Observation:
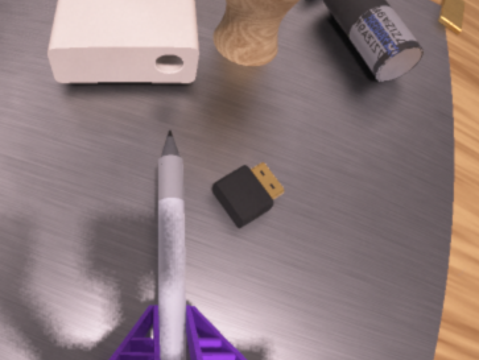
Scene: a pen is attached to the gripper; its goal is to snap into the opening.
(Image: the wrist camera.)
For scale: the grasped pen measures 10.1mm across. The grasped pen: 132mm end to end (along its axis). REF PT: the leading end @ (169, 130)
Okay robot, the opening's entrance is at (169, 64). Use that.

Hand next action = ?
It's lined up and straight, so push it straight in.
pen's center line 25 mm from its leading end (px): (170, 185)
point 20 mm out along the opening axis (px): (169, 98)
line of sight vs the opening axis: 50°
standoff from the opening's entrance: 37 mm
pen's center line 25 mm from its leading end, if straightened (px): (170, 185)
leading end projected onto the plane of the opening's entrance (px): (168, 63)
